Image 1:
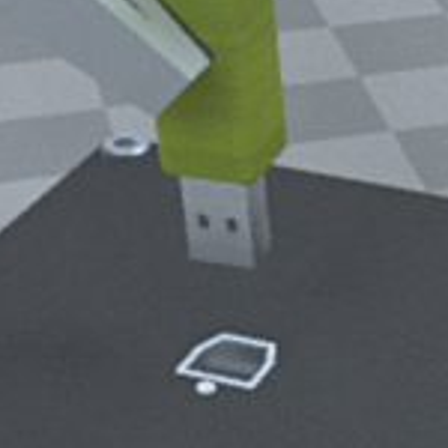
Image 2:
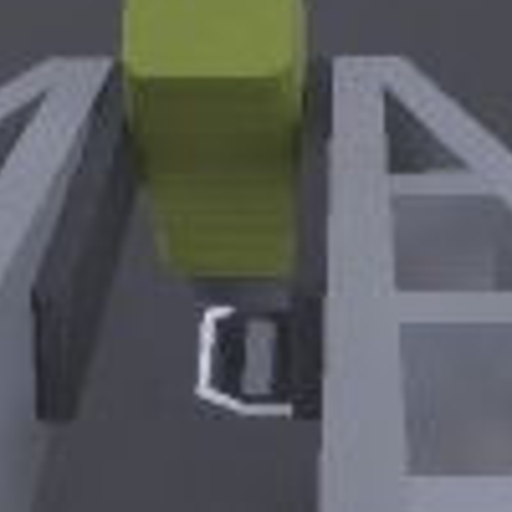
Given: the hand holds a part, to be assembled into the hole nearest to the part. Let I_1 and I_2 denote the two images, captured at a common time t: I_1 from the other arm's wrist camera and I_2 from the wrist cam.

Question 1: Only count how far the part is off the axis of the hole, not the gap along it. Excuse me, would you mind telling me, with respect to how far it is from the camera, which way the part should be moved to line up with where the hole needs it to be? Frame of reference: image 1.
Farther from the camera
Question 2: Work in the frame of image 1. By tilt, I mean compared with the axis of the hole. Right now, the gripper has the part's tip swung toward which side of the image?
Right
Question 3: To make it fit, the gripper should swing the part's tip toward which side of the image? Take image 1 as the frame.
Left
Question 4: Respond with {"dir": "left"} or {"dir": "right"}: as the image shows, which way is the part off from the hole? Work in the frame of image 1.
{"dir": "right"}
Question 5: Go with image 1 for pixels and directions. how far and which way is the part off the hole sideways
1 mm right
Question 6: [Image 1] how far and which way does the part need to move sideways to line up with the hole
1 mm left
